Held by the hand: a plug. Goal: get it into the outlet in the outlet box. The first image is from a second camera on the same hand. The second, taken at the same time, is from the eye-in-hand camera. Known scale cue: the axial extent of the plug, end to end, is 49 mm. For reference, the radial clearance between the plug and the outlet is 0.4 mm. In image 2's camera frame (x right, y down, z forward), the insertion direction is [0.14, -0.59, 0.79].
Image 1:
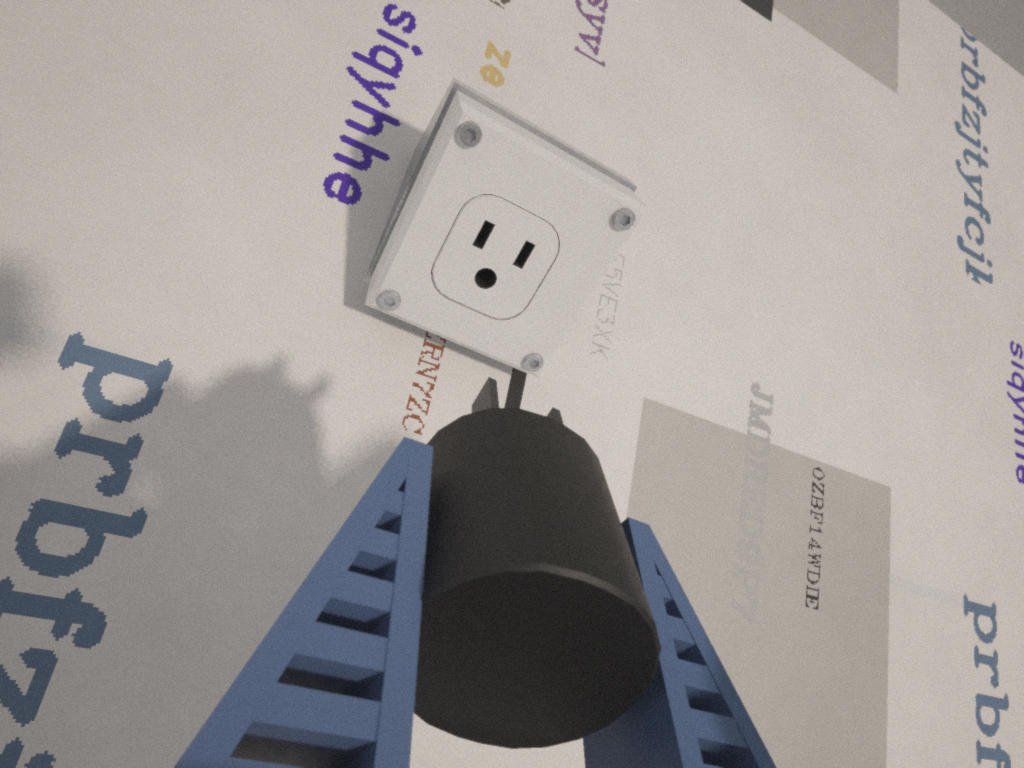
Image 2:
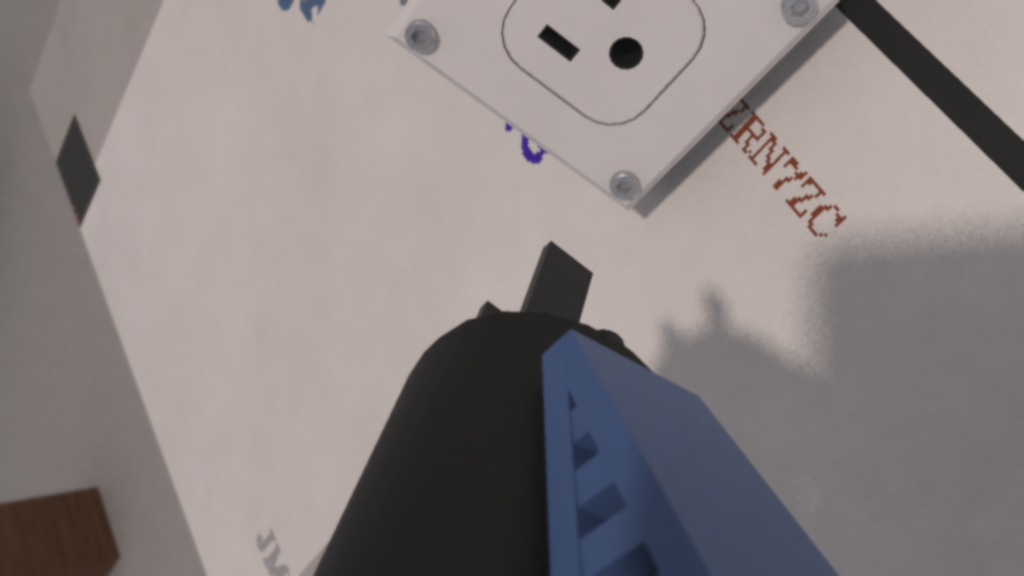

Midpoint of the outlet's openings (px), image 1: (495, 260)
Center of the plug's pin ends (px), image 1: (501, 429)
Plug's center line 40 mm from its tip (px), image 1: (519, 600)
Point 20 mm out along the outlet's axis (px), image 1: (501, 289)
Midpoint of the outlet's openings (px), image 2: (601, 34)
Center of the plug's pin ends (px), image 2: (568, 313)
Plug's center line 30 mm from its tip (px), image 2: (509, 512)
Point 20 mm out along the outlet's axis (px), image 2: (593, 78)
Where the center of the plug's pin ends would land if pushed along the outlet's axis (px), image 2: (606, 62)
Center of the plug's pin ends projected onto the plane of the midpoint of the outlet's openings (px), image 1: (476, 268)

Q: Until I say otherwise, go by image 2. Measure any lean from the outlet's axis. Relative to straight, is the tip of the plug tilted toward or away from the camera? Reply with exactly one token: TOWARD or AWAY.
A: TOWARD

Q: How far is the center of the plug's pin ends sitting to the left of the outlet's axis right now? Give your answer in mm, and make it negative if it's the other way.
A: -1.8

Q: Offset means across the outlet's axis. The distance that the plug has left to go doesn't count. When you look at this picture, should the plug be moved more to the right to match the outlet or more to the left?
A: left

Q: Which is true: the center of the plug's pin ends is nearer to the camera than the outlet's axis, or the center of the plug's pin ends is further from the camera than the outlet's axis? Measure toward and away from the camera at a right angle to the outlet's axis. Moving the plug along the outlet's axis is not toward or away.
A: Further

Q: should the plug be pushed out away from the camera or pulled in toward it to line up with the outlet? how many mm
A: pulled in toward the camera, 5.3 mm

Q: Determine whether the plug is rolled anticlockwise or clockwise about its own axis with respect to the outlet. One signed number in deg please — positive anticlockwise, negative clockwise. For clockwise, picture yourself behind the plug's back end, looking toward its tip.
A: -1.2

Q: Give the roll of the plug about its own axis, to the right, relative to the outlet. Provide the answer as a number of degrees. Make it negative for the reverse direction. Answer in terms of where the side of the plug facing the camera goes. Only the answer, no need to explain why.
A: 1.2

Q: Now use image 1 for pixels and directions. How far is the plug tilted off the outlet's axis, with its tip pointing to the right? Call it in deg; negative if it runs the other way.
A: 1.2
